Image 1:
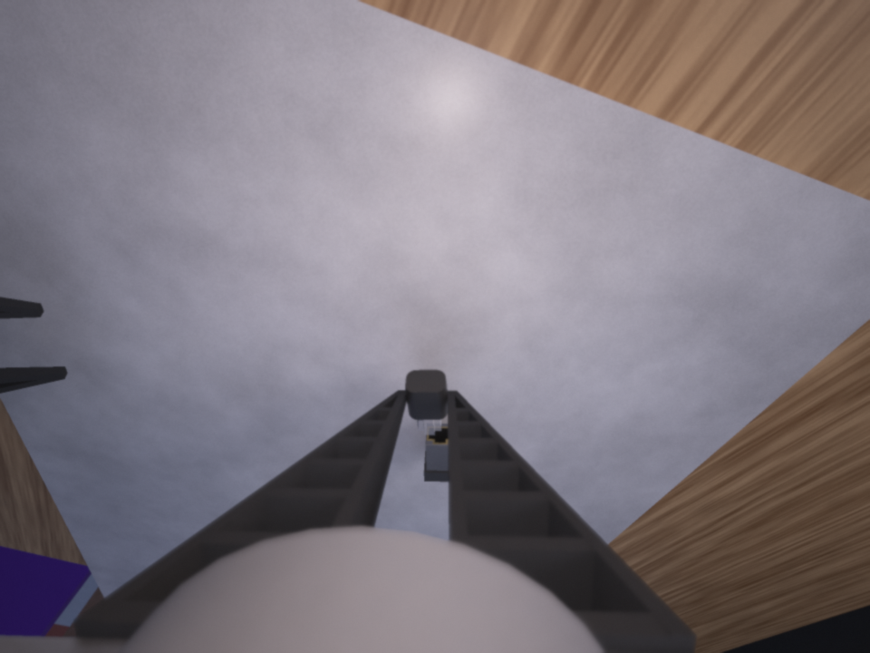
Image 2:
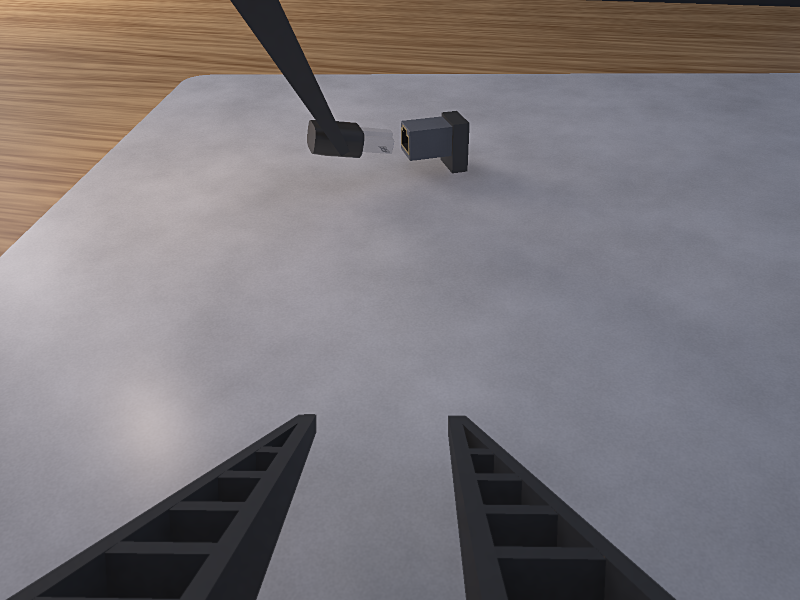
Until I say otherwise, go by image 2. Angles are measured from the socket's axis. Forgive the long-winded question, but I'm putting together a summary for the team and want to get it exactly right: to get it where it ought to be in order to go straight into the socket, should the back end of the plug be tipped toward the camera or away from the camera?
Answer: Away
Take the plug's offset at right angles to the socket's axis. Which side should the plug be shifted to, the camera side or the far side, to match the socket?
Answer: The far side, 5.6 mm.
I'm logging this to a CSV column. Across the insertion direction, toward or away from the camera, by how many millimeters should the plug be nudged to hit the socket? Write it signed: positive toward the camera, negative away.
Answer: -5.6
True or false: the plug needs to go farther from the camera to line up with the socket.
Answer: True
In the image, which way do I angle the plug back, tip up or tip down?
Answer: Tip up
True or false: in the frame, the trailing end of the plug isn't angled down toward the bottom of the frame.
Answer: True
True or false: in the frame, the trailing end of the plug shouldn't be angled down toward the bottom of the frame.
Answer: False
